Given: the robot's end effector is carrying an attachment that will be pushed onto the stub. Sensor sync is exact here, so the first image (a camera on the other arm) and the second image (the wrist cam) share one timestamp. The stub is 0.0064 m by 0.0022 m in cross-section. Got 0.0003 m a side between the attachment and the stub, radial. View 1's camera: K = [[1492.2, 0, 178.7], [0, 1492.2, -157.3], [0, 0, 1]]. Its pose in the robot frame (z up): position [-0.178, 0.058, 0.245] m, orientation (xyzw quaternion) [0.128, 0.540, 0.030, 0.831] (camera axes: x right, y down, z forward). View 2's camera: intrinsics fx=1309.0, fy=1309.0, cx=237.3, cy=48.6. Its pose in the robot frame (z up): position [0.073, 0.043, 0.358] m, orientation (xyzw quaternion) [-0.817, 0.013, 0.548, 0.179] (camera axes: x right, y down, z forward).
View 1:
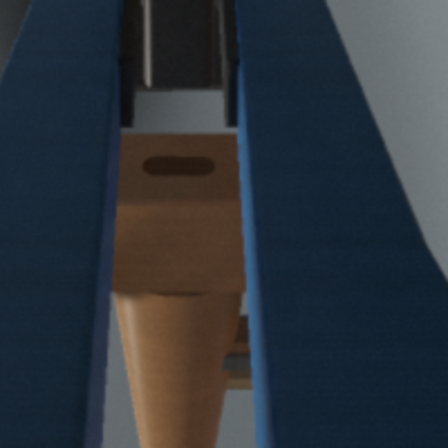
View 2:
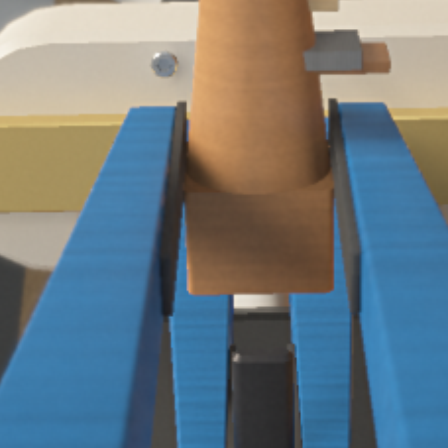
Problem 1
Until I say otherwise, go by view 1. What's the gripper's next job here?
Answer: It's lined up and straight, so push it straight on.
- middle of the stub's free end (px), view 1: (179, 84)
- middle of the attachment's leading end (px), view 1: (178, 165)
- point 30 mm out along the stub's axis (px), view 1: (179, 320)
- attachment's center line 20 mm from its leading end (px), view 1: (178, 318)
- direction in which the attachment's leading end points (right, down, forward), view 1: [0.00, -0.87, -0.48]
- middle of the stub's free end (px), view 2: (262, 351)
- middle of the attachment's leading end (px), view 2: (260, 269)
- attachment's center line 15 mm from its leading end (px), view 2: (257, 133)
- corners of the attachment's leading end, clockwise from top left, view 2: (191, 245), (328, 243), (334, 294), (187, 297)
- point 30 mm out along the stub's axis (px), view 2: (257, 82)
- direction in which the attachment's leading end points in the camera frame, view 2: [0.03, 0.93, 0.36]
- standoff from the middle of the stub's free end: 9.8 mm
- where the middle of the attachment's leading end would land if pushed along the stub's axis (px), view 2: (262, 352)
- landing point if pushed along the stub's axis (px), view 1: (178, 83)
